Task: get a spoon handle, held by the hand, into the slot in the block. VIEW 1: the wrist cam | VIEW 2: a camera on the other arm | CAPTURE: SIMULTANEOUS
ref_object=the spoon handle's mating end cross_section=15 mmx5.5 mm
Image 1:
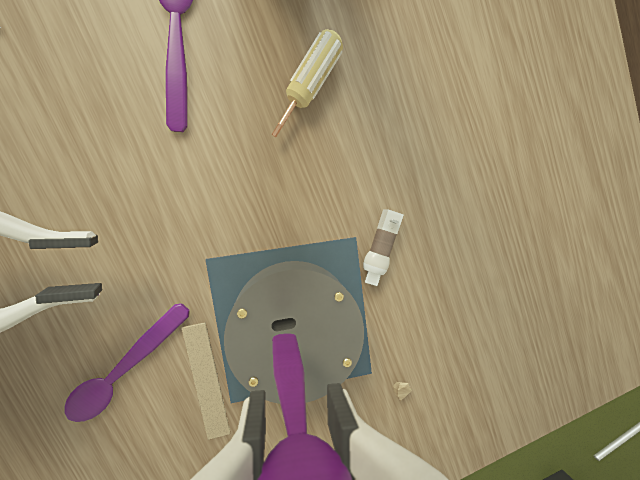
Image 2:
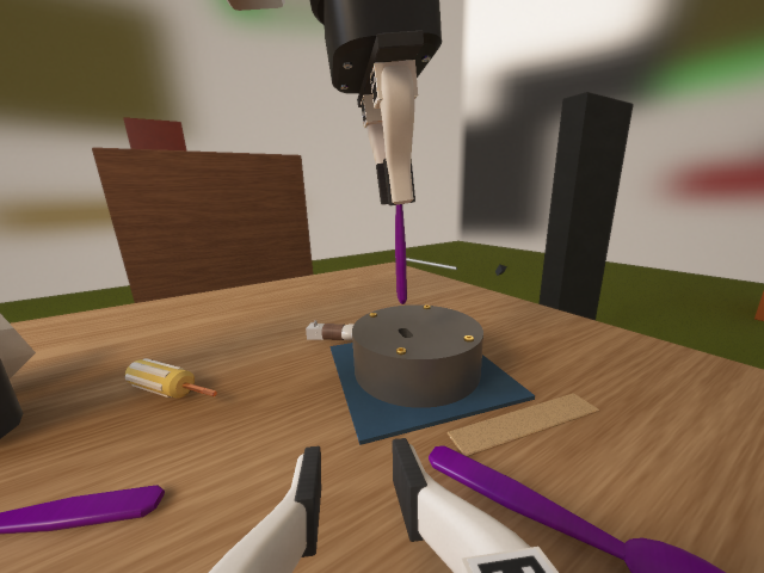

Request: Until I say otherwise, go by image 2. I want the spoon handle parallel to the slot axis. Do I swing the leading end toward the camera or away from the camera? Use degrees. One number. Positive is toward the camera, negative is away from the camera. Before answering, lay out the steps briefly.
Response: If it were straight, the spoon handle would be seen about 71° from end-on
It's seen about 72° from end-on
Its tail end leans 72 - 71 = 1° away from the camera, so its leading end points toward the camera
So: -1

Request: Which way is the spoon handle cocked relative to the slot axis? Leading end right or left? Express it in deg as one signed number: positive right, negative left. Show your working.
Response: Leading end at (402, 302)
50 mm back along its center line: (399, 233)
If it were straight, that would be at (400, 233)
The difference has a component of 0.9 px left
At about 1.45 px/mm, that's 0.9 / 1.45 = 0.6 mm
Its tail end leans asin(0.6 / 50) = 1° that way, so its leading end points right
So: 1
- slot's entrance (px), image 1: (283, 324)
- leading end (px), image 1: (284, 336)
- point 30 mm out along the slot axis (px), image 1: (284, 343)
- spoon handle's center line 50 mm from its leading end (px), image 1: (290, 381)
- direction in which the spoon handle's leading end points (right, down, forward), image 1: [-0.18, -0.09, 0.98]
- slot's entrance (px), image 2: (405, 332)
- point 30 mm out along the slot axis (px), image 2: (404, 295)
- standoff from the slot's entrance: 24.9 mm
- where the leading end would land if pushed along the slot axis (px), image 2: (402, 333)
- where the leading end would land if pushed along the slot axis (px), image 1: (283, 321)
